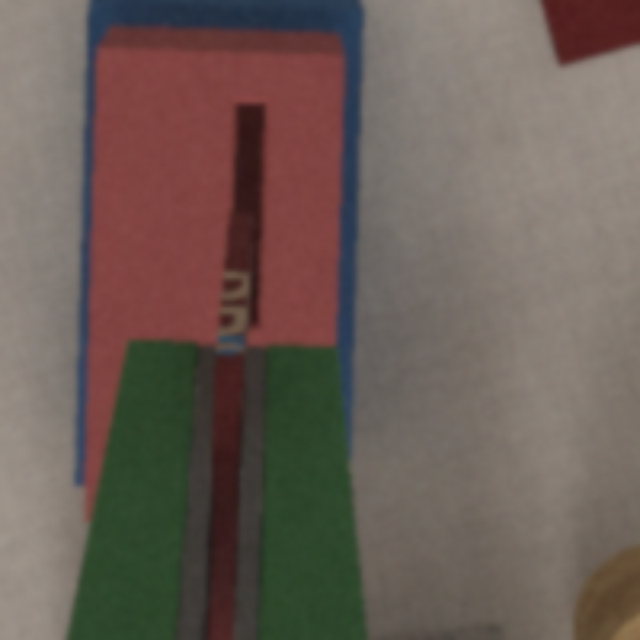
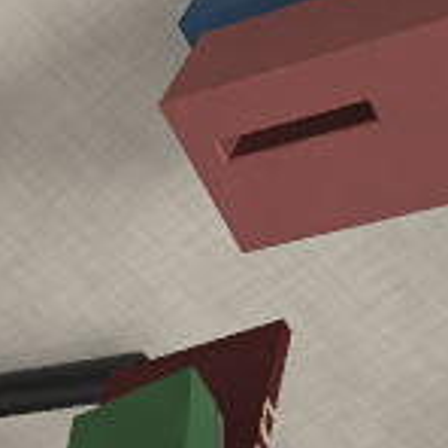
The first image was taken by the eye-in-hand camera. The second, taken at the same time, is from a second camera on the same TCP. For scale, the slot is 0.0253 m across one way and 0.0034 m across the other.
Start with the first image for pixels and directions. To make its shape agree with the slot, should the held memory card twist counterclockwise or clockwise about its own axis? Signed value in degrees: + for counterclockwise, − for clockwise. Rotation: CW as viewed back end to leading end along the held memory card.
0
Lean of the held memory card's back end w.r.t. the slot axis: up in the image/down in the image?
down
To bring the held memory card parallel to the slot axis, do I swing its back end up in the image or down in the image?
up
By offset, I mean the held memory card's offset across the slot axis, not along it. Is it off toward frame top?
No
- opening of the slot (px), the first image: (247, 214)
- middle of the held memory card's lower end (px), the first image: (237, 337)
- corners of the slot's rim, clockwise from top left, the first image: (235, 102), (265, 103), (259, 325), (229, 324)
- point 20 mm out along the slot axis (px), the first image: (244, 253)
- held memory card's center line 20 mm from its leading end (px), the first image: (230, 437)
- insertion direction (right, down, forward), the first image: [0.02, -0.02, 1.00]
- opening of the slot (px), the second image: (294, 132)
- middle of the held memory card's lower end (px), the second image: (199, 351)
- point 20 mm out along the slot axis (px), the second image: (255, 214)
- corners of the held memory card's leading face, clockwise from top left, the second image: (110, 371), (284, 317), (292, 331), (118, 384)
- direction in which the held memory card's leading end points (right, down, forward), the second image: [0.20, -0.43, 0.88]
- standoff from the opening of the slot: 48.0 mm
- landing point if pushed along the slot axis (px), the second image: (303, 131)
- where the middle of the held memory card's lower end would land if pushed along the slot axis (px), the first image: (245, 226)
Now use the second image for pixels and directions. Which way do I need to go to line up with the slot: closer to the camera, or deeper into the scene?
Deeper into the scene.
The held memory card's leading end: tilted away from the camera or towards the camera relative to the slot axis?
away
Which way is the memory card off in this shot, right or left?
It's off to the right.
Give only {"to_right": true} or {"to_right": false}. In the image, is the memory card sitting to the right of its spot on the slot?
{"to_right": true}
